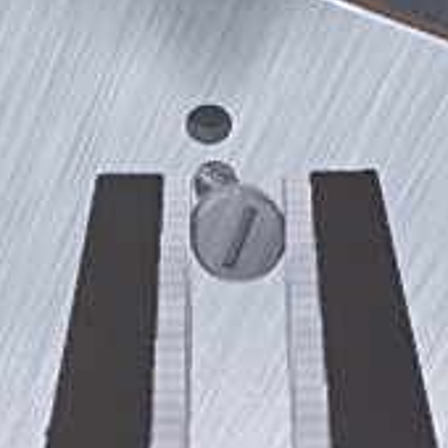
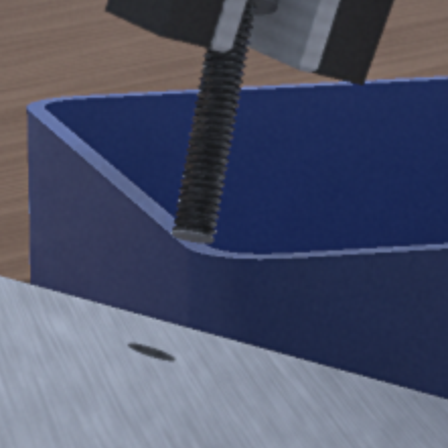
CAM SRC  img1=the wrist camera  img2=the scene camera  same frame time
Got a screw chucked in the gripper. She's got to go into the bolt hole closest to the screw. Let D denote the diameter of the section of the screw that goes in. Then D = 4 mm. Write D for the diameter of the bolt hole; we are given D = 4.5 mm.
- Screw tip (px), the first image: (214, 180)
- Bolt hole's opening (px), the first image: (208, 124)
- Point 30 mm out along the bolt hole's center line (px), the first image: (206, 299)
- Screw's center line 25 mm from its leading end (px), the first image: (239, 237)
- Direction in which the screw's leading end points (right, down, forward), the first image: [-0.08, -0.25, 0.96]
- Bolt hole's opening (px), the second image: (151, 352)
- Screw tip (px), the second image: (192, 238)
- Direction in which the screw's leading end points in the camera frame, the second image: [-0.19, 0.97, -0.13]
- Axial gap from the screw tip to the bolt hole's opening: 11 mm
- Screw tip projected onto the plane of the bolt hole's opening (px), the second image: (156, 352)
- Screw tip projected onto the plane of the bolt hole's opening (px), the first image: (214, 123)
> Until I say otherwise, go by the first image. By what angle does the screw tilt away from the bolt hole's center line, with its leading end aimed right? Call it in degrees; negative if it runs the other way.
-4
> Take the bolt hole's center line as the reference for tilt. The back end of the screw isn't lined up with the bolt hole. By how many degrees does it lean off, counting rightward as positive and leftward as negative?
+4°
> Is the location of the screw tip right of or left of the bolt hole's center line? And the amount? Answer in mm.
Right, 1 mm
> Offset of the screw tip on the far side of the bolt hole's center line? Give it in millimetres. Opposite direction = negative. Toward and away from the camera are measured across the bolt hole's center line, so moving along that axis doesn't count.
0
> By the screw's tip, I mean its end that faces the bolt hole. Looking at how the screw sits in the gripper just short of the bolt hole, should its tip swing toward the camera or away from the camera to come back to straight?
Its tip should swing 20° toward the camera.
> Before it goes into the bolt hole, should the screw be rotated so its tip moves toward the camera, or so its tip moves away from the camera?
It should be rotated so its tip moves toward the camera.
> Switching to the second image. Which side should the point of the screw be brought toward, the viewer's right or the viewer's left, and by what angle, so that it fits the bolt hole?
The viewer's left, 7°
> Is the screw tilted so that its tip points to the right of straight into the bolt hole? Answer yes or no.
yes
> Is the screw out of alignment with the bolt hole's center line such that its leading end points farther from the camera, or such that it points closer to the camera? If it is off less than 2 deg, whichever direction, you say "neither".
Closer
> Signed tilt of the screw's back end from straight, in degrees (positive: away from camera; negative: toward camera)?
+20°
